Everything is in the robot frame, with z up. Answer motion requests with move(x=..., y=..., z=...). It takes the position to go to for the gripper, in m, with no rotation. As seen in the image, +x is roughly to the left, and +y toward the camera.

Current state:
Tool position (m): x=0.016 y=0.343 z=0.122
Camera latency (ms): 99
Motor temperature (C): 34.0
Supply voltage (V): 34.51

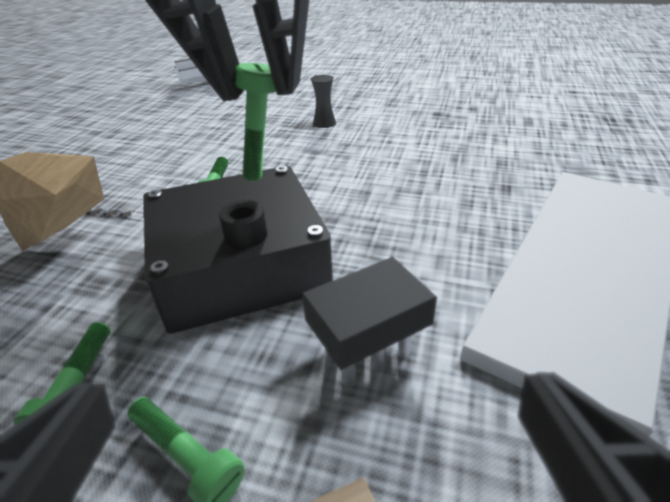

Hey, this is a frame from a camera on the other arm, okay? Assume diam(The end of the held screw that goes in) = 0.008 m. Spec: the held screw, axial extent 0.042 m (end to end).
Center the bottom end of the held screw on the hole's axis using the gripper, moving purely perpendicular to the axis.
move(x=0.020, y=0.357, z=0.122)
